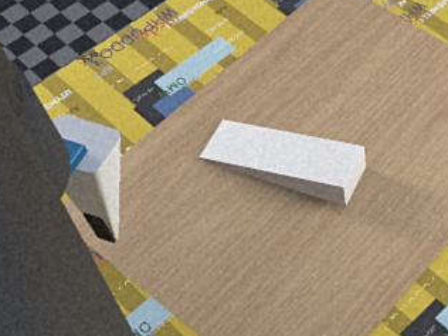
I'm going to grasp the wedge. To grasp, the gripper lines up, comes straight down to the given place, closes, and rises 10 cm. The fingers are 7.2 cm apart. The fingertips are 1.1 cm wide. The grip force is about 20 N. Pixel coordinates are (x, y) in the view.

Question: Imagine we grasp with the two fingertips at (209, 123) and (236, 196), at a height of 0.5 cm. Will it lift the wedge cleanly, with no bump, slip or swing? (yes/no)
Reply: no
